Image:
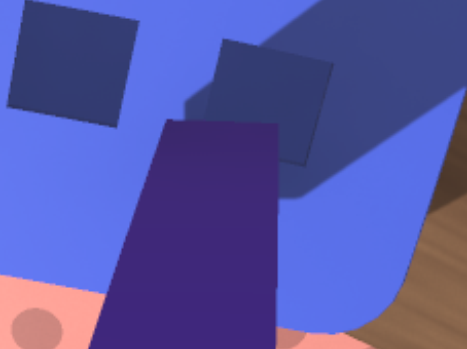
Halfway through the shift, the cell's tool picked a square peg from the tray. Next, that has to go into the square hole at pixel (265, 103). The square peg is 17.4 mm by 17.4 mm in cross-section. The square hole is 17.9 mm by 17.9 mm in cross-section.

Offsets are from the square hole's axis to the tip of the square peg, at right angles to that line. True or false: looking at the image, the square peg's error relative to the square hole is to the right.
False
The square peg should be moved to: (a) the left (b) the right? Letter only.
b
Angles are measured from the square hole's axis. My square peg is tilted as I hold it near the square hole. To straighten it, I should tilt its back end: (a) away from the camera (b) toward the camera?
a
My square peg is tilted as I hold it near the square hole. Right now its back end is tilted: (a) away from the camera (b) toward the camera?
b
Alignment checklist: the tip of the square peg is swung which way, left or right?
right
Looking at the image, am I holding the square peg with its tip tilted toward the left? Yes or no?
No
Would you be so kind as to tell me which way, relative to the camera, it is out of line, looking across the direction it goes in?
Away from the camera
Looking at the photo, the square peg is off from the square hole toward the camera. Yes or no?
No
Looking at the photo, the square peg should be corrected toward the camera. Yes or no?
Yes
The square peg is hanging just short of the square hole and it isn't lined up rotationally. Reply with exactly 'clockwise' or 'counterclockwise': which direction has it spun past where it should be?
counterclockwise
